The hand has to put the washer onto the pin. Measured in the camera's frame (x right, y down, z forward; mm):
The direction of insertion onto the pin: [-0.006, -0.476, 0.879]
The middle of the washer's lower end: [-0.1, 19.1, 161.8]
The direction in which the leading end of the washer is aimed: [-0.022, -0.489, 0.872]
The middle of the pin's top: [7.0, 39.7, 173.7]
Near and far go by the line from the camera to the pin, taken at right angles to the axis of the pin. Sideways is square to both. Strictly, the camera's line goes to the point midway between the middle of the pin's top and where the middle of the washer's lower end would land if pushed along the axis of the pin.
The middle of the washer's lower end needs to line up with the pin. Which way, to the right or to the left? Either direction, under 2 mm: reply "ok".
right
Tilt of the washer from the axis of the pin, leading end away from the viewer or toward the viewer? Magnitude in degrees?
toward, 1 degree
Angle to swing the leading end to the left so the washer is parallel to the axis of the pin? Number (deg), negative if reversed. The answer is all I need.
-1
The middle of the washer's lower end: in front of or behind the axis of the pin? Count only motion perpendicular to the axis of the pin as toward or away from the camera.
in front
